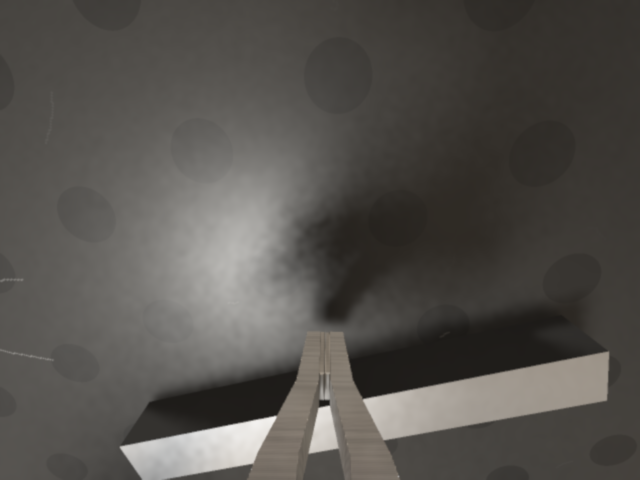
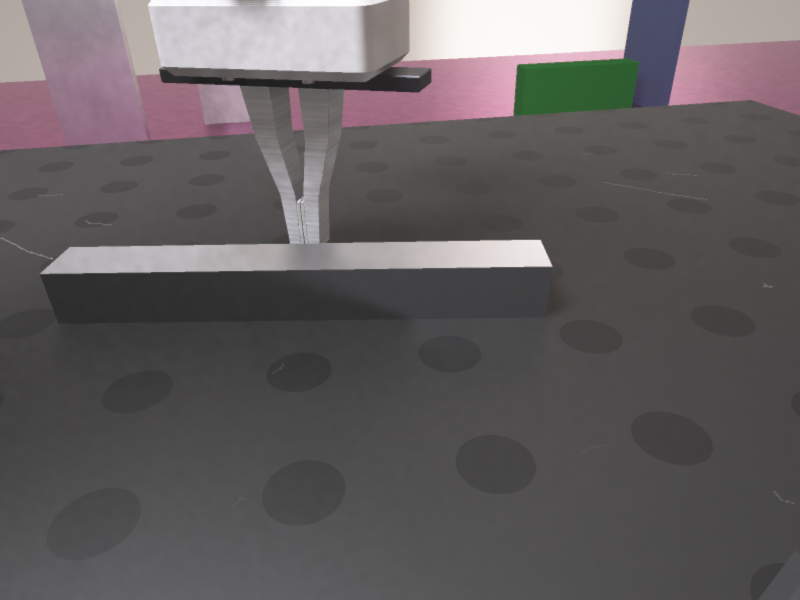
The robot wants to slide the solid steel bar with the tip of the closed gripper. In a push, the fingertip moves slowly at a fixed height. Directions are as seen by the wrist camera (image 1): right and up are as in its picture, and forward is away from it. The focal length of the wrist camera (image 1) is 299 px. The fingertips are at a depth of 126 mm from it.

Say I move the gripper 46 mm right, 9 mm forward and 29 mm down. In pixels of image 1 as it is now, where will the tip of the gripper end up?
(426, 401)

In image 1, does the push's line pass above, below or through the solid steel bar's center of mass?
Above it

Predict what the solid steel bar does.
It slides, and turns clockwise by about 15° (seen from above).

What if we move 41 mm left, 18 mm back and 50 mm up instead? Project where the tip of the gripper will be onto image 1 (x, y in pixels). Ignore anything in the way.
(213, 224)

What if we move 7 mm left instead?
(308, 343)

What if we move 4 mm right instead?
(333, 342)
